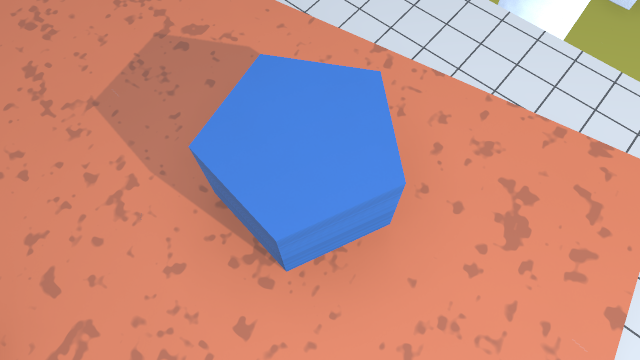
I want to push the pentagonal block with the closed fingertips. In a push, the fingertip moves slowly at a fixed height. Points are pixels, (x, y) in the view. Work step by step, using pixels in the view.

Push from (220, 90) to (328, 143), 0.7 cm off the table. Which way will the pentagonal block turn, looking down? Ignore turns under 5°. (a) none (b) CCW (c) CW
Center of mass: (304, 160)
Looking along the push, its line passes 2.0 cm left of the center of mass.
Pushing on the left turns it clockwise.
Answer: c
